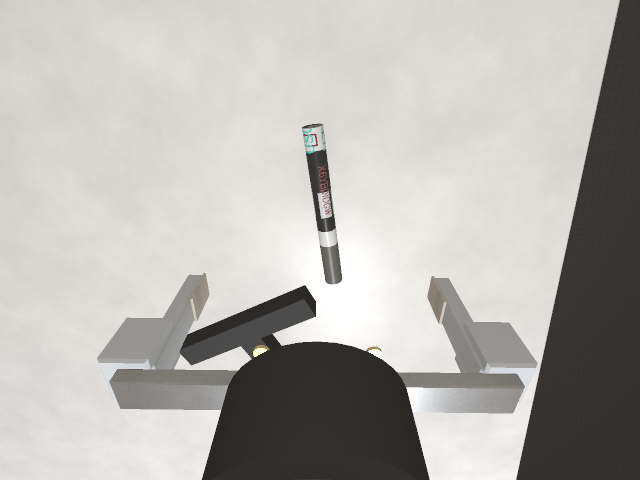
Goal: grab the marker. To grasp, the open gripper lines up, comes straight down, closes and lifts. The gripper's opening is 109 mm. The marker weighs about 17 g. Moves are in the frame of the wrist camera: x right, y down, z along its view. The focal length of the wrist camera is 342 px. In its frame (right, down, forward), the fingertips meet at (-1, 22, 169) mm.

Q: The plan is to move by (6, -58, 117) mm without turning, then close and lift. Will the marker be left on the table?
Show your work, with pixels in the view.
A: Open fingertips: (260, 196) and (391, 198)
Their height above the table: 5 mm
Way in: clear.
The fingers overlap it by 11 mm from their tips.
Width at the pads: 17 mm
Once gripped, the pads press on it head-on.
Weight: about 17 g
Center of mass: (324, 211), 12 mm horizontally from the middle of where it's gripped
The pads can hold that.
Answer: No.

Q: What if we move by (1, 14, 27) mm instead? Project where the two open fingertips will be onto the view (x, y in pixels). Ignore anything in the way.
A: (225, 302) and (416, 304)

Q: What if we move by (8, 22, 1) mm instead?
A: (224, 327) and (443, 330)

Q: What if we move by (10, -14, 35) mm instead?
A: (244, 252) and (427, 254)

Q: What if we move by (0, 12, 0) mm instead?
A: (207, 307) and (429, 310)

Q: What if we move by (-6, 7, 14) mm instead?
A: (204, 293) and (409, 295)

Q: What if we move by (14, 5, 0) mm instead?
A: (236, 294) and (457, 297)

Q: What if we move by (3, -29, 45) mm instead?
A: (236, 228) and (410, 231)

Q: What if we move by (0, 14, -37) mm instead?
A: (176, 333) and (460, 336)
